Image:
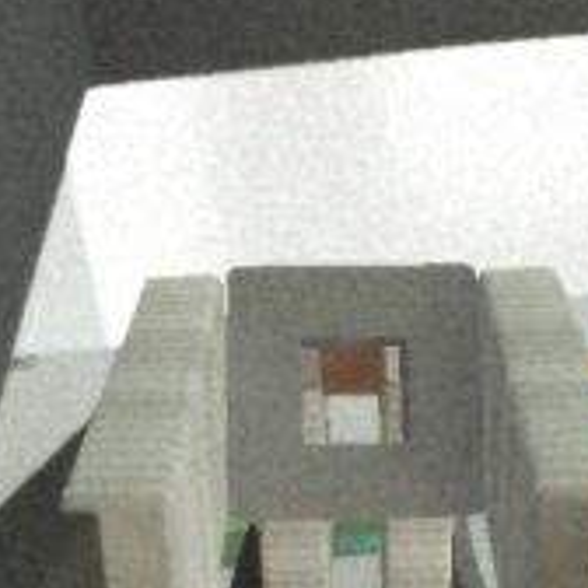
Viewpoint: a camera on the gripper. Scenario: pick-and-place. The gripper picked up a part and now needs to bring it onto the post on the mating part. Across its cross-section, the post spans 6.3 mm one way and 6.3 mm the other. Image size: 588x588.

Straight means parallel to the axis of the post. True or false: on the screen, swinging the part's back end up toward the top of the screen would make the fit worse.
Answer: True
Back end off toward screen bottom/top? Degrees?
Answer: Toward screen top, 12°
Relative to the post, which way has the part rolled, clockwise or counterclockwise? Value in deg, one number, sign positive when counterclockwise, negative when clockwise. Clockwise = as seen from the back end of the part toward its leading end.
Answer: 0
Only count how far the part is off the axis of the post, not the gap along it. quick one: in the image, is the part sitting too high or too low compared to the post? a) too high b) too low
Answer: b
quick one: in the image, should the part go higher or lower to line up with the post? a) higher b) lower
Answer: a
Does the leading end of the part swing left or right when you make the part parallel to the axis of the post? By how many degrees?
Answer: 5° right
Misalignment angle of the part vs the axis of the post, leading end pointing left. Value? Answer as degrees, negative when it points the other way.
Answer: 5
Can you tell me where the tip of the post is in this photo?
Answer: [351, 364]
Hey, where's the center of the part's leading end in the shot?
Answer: [350, 397]
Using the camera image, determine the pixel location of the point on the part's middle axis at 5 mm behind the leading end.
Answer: [354, 391]
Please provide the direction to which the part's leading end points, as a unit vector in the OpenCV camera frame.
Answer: [-0.07, 0.20, 0.98]
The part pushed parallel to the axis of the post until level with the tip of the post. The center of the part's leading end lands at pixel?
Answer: [350, 392]
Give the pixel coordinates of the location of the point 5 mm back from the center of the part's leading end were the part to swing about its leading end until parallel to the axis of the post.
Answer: [350, 402]
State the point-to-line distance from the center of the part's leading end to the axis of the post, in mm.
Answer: 3
